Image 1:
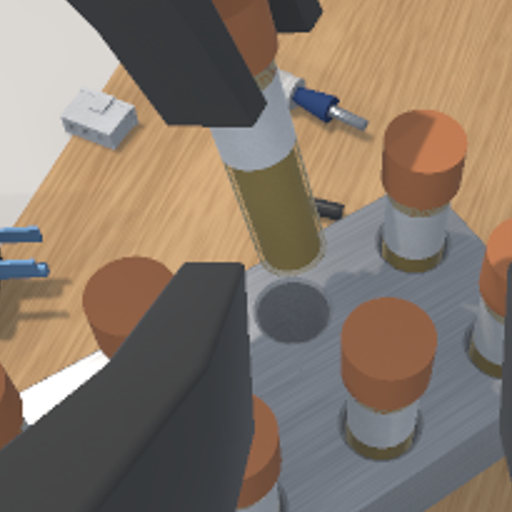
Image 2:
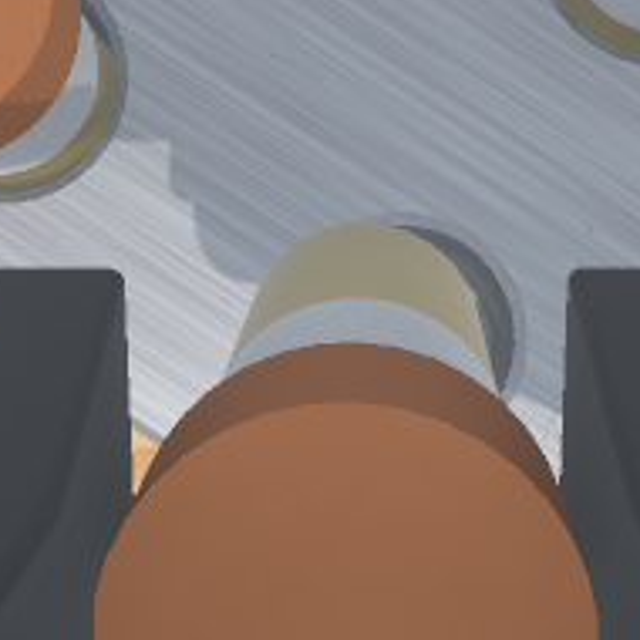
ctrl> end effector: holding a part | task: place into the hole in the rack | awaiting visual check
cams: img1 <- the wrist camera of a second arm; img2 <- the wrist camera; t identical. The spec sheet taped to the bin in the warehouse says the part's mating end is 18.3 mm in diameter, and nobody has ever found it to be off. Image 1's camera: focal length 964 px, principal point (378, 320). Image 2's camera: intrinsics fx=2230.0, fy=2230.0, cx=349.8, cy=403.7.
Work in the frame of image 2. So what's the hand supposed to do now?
Tilt the part's rear end 11° toward the top of the picture, pivoting on its lower end. Shift the part 3.3 mm to the right. Then push it straight in.
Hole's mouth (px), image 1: (293, 310)
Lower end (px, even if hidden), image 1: (293, 251)
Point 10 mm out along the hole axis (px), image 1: (292, 291)
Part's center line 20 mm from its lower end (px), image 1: (276, 200)
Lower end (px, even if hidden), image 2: (363, 337)
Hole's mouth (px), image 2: (400, 339)
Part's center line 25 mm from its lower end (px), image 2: (359, 399)
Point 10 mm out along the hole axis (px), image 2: (402, 335)
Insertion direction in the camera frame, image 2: [0.01, 0.00, 1.00]
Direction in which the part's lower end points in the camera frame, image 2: [0.02, -0.20, 0.98]
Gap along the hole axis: 24.1 mm
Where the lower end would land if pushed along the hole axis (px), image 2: (363, 345)
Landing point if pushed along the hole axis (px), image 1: (296, 300)
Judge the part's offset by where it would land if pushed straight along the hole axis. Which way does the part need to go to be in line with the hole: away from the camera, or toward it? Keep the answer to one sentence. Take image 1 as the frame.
It needs to go toward the camera.
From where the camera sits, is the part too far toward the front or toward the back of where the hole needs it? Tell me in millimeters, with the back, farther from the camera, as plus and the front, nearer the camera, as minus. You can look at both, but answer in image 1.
+3.2 mm
